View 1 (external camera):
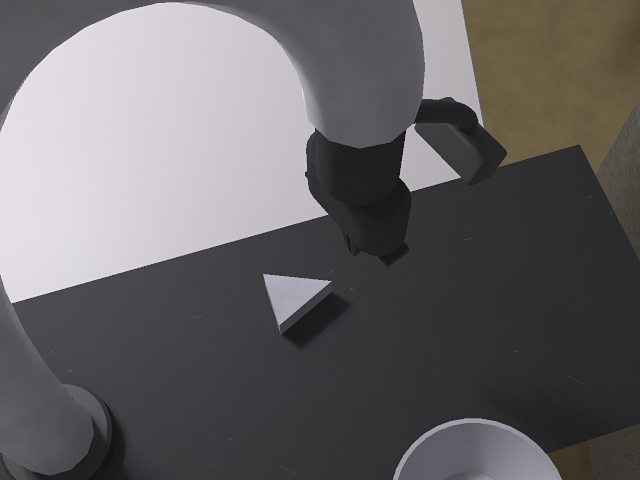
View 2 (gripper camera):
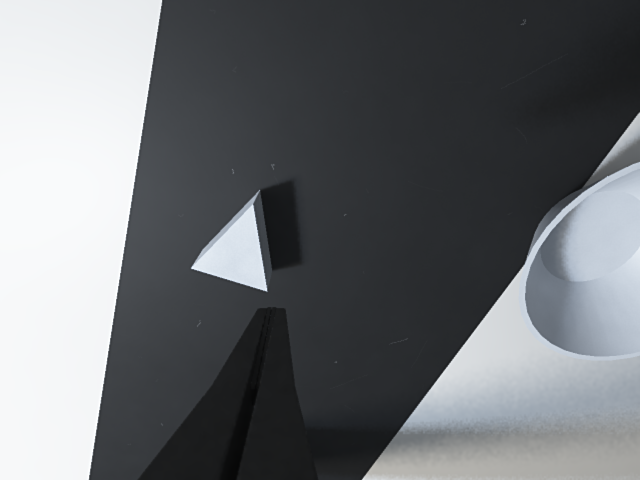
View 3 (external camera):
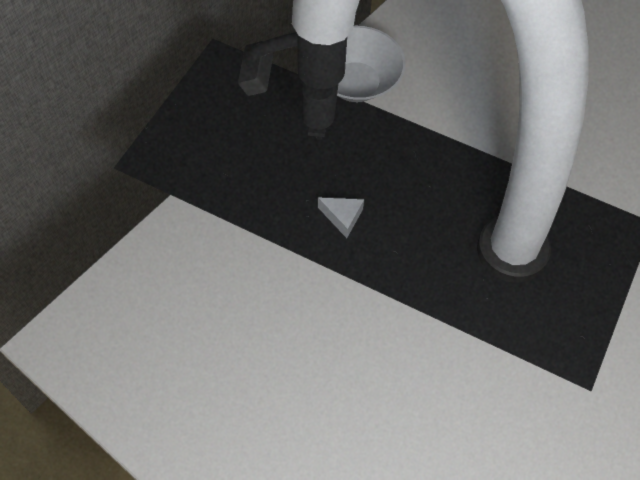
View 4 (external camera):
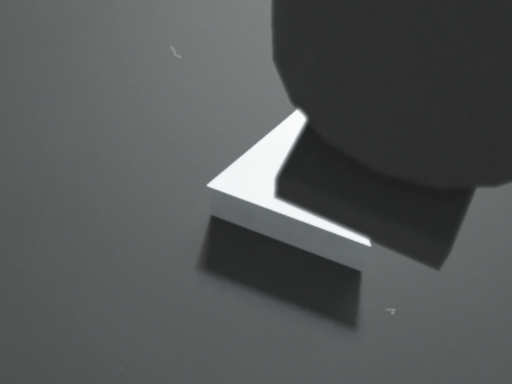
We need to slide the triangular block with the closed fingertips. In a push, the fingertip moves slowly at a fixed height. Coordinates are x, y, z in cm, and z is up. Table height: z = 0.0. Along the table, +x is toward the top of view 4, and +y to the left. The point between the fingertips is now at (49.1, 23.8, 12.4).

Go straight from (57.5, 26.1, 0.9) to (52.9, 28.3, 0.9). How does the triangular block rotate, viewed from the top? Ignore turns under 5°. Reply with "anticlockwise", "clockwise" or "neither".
anticlockwise
